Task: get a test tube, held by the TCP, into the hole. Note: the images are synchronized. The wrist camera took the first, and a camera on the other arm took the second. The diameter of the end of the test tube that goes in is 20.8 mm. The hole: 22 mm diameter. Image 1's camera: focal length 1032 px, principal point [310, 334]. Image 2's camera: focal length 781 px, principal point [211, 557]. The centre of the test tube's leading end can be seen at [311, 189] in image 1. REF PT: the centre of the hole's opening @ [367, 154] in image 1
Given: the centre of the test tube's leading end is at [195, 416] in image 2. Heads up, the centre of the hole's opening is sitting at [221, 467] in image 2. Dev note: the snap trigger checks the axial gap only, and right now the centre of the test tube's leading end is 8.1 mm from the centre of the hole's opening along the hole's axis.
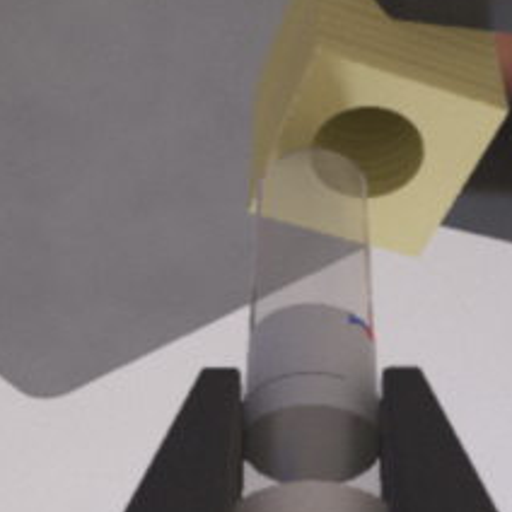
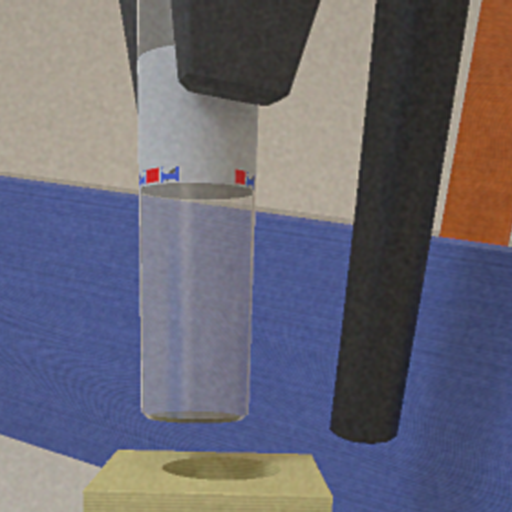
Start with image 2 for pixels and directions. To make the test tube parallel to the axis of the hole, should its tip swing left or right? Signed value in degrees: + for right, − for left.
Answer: 0
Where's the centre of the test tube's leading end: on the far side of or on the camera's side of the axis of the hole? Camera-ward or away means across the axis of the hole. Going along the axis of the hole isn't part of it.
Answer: Far side
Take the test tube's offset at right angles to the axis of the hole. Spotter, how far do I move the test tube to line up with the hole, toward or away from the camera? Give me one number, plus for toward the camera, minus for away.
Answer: +9.4 mm
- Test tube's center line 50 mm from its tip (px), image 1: [311, 396]
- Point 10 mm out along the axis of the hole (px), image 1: [368, 187]
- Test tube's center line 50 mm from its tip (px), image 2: [198, 128]
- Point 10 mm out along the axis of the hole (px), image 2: [222, 413]
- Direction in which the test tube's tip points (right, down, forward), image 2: [-0.02, 0.95, 0.30]
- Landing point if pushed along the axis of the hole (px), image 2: [194, 458]
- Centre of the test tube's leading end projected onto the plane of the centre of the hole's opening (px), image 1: [312, 162]
